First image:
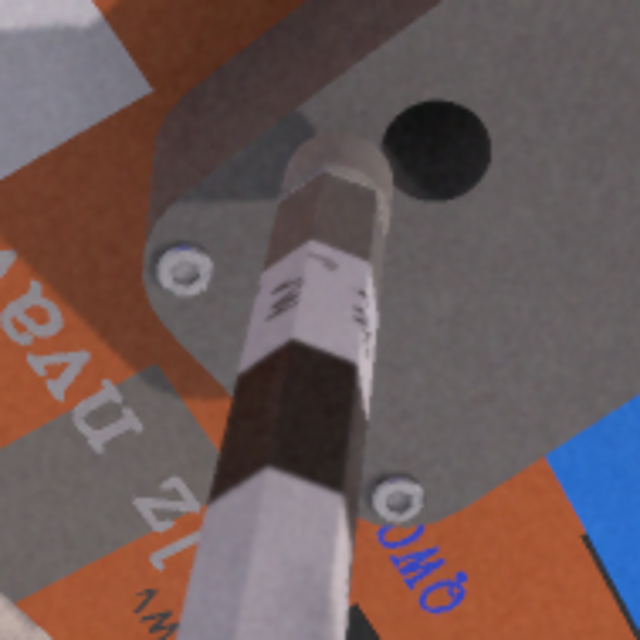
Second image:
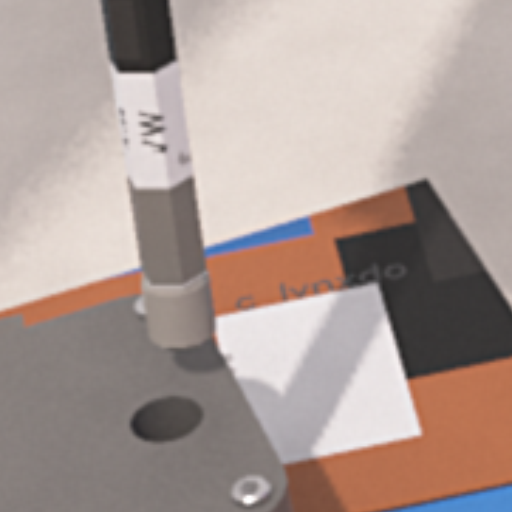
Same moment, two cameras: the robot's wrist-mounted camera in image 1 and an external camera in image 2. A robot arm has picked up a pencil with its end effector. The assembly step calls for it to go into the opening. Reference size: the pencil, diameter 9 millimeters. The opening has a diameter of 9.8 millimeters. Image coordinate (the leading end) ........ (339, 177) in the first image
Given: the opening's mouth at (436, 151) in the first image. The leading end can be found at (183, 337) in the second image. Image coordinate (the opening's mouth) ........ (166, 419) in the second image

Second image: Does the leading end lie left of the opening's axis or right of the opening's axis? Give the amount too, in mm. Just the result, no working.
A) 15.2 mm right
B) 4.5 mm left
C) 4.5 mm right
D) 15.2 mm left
C
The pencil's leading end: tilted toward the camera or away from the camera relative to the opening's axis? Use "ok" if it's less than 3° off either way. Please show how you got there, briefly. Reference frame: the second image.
If it were straight, the pencil would be seen about 55° from end-on
It's seen about 60° from end-on
Its back end leans 60 - 55 = 5° away from the camera, so its leading end points toward the camera
=> Toward
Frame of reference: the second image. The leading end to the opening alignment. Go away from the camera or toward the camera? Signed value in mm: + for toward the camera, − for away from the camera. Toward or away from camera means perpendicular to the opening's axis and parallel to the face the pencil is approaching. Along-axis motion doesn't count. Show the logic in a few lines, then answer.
The second image: leading end at (183, 337), opening at (166, 419)
The first image: leading end at (339, 177), opening at (436, 151)
Let g be the gap along the axis, d the offset away from the second image's camera, and s the offset to the right in the second image
s ≈ 4.5 mm
In the second image it looks 10.1 mm out along the axis: 0.8 g + 0.59 d = 10.1
In the first image it looks -8.4 mm across the axis (right is positive): -0.98 d - 0.21 s = -8.4
Solving: g = 7.0 mm, d = 7.6 mm
=> 7.6
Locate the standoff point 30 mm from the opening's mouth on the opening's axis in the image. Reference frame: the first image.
(478, 290)
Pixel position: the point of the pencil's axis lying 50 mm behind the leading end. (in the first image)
(291, 469)
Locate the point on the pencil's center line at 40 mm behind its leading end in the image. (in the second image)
(144, 65)
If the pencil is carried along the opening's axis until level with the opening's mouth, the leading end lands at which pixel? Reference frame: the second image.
(192, 378)
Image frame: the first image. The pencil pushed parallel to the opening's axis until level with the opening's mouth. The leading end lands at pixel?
(335, 150)
